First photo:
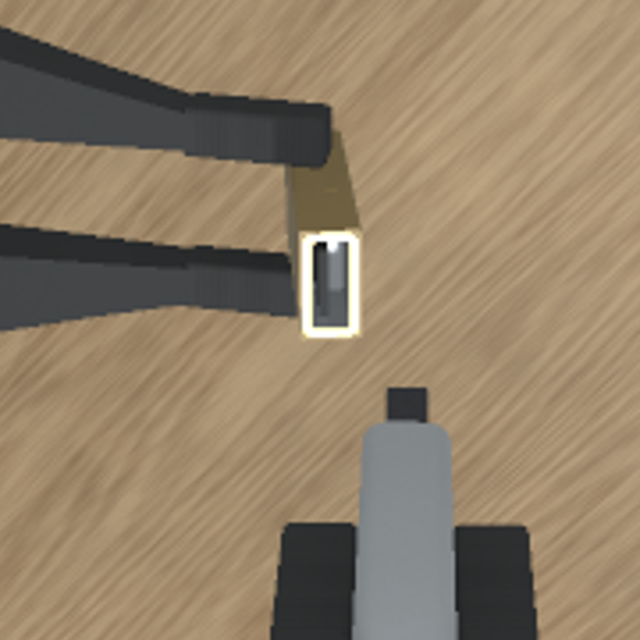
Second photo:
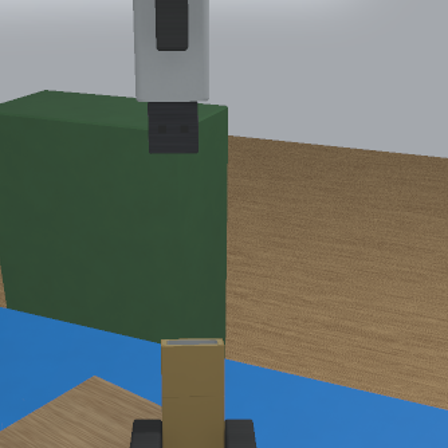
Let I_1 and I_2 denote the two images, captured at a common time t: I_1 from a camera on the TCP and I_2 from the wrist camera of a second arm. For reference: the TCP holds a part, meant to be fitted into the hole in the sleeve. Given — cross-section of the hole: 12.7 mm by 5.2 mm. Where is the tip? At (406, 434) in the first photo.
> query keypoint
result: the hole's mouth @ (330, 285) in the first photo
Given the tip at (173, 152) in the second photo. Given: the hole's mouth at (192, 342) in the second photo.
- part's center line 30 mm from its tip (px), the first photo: (405, 591)
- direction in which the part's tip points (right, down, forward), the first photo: [-0.02, -0.47, 0.88]
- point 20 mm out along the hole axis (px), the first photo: (342, 356)
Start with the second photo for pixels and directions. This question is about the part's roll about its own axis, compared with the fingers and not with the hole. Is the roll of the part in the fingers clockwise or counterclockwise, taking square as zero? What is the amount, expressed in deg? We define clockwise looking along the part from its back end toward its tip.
0°
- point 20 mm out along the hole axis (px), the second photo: (191, 263)
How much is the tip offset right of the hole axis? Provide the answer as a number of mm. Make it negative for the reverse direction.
-4.1
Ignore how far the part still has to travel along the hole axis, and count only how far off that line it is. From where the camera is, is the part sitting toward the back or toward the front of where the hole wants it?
back
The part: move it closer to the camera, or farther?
Closer
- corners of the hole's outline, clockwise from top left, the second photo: (167, 340), (216, 339), (217, 344), (167, 345)
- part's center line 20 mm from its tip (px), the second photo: (172, 65)
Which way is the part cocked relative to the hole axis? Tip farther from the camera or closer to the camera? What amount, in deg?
farther, 6°
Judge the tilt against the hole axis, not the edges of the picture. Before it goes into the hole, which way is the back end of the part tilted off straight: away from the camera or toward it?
The back end is tilted 6° toward the camera.
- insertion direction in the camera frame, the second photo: [0.01, 0.98, 0.22]
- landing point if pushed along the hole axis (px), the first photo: (368, 256)
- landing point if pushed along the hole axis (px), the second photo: (176, 338)
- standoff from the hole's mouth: 46.5 mm
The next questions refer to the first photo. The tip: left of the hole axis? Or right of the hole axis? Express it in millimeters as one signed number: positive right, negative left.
5.6
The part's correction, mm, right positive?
-5.6 mm
